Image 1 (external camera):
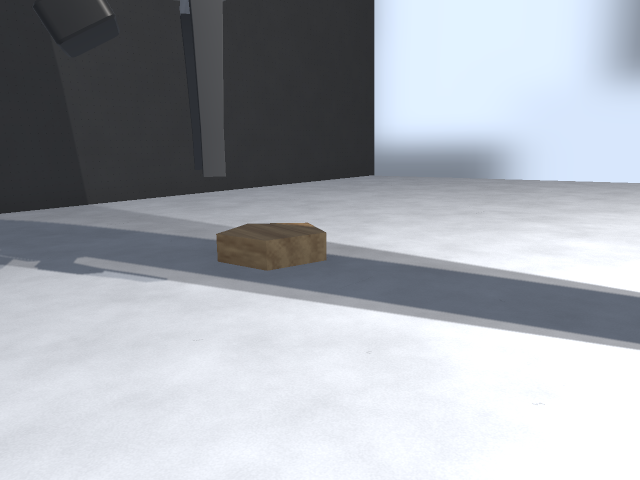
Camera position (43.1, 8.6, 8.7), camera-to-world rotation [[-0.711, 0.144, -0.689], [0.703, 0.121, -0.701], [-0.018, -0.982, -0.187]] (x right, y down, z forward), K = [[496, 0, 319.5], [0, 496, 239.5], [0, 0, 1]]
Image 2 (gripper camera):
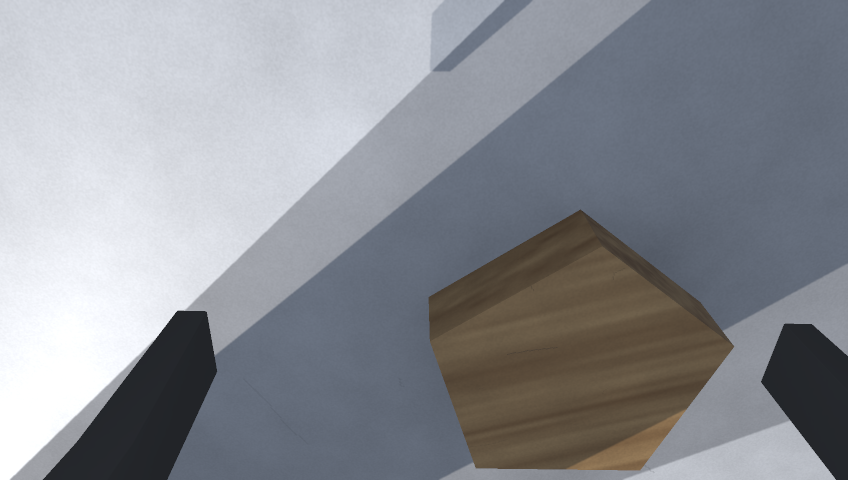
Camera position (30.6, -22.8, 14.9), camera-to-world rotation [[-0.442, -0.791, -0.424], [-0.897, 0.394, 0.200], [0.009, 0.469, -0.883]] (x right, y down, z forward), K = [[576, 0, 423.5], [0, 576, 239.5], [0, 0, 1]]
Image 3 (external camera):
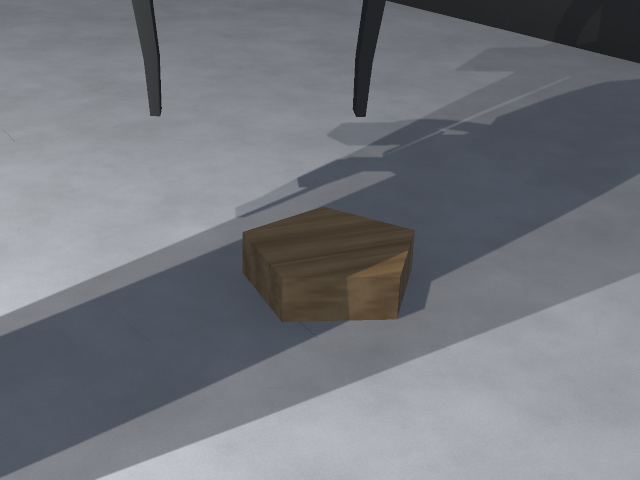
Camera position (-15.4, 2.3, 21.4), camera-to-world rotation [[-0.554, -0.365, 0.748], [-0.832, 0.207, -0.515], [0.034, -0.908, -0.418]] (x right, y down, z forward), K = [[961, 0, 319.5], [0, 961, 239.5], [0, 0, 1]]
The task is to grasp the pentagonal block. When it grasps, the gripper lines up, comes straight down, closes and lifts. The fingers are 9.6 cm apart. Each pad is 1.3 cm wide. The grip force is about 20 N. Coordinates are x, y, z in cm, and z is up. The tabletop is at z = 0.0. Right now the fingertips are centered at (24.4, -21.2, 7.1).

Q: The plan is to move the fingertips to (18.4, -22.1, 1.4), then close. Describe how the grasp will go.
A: It's held firmly, and lifts cleanly.

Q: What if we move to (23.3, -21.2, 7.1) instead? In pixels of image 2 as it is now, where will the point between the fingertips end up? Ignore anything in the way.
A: (523, 392)

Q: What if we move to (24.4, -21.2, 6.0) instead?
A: (490, 316)

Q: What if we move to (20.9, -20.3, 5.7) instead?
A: (513, 439)

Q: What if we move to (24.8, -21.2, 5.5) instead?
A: (478, 283)

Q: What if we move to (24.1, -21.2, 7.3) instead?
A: (503, 371)

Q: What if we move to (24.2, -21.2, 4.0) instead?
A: (482, 267)
